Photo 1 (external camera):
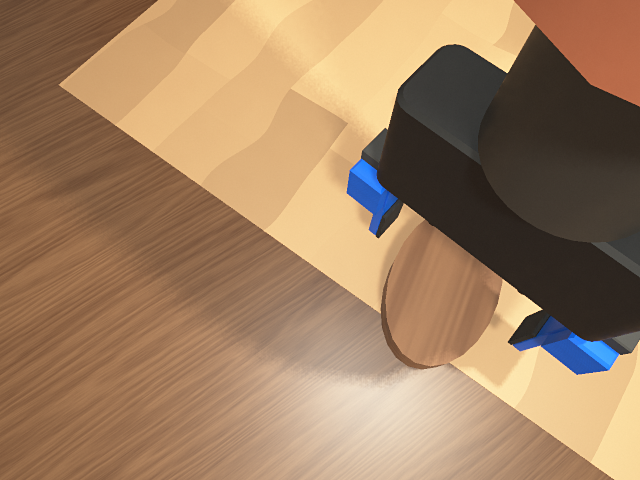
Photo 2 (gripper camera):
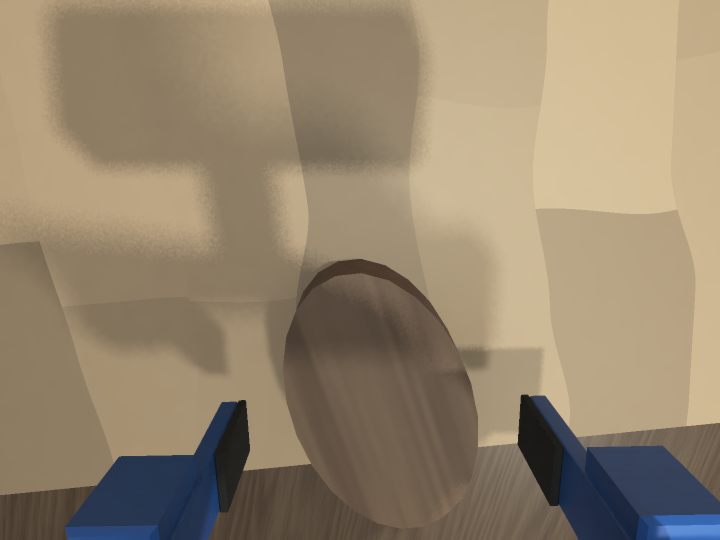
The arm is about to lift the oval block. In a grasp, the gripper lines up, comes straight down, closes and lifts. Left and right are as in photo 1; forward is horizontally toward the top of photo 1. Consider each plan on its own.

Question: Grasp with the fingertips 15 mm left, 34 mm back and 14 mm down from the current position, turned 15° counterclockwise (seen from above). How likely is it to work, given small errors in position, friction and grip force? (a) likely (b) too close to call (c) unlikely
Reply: c

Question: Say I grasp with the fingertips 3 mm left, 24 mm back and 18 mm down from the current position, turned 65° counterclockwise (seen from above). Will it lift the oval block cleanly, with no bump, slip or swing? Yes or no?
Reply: No

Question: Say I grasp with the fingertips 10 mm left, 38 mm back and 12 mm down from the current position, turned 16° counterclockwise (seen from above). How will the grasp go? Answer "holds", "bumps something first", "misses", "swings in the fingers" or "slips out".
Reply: slips out

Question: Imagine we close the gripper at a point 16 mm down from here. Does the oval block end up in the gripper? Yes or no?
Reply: Yes

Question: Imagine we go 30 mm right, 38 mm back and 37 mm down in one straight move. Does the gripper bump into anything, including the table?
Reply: Yes

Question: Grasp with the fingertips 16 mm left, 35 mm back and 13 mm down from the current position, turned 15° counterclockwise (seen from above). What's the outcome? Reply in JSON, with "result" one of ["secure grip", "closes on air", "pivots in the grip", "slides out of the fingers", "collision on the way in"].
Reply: {"result": "slides out of the fingers"}

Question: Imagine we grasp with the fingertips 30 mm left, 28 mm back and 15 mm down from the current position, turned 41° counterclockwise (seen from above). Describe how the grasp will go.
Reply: A finger hits the oval block on the way in.

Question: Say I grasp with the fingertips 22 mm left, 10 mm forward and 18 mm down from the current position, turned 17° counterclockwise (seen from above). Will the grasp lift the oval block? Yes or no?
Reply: No

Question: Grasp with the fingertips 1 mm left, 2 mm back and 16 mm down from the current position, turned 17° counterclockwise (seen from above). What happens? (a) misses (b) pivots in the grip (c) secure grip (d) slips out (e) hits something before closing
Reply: c

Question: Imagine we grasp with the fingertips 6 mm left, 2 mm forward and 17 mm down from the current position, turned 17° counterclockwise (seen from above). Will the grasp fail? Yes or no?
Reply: No

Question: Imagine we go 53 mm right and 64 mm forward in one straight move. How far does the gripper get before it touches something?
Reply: All the way

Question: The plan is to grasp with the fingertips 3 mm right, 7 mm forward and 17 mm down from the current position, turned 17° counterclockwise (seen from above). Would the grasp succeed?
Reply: Yes

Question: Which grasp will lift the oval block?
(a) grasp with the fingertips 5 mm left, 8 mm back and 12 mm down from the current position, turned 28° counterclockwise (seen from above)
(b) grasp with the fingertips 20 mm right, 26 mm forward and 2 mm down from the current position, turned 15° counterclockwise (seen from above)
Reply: (a)

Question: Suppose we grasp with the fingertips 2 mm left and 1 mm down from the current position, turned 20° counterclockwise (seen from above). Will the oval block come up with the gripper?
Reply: No
